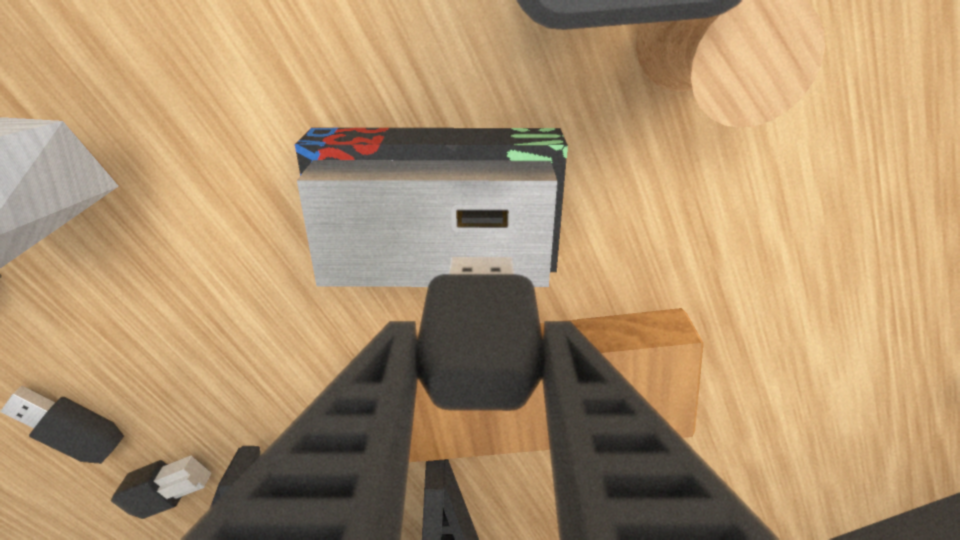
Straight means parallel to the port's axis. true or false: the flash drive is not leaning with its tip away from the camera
false
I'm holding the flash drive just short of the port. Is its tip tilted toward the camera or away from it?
Away from the camera.
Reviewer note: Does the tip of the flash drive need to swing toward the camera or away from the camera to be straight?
The tip needs to swing 4° toward the camera.
